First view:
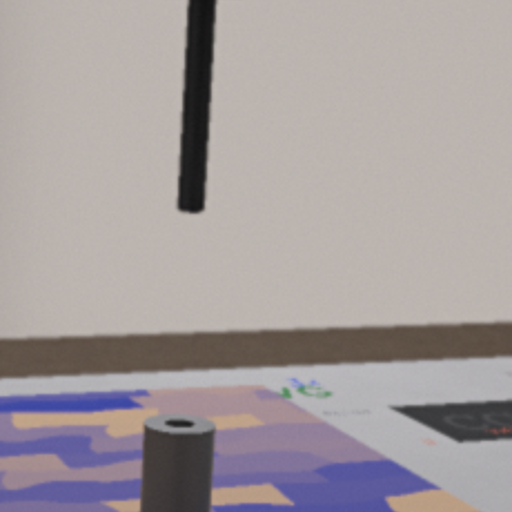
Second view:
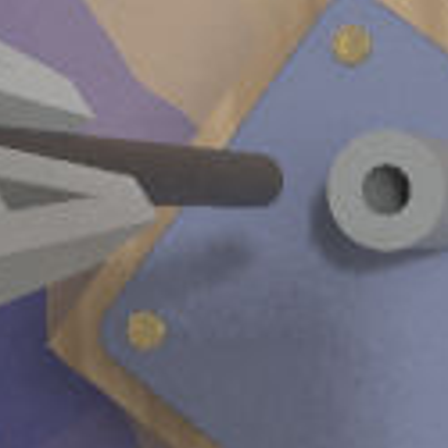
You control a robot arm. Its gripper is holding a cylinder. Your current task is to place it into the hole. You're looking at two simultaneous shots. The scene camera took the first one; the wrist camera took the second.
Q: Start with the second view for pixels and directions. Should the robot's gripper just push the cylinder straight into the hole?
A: Yes. It's lined up and straight, so slide it straight in.
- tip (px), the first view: [190, 211]
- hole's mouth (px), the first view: [179, 423]
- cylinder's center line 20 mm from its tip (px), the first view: [197, 81]
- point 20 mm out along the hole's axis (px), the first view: [186, 302]
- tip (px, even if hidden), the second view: [259, 180]
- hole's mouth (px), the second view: [386, 189]
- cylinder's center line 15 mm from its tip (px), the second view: [187, 176]
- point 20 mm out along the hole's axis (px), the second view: [319, 185]
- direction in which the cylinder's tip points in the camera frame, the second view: [0.18, 0.00, 0.98]
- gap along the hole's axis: 34.4 mm
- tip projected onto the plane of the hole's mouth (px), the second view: [385, 189]
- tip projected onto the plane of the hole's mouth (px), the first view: [179, 423]
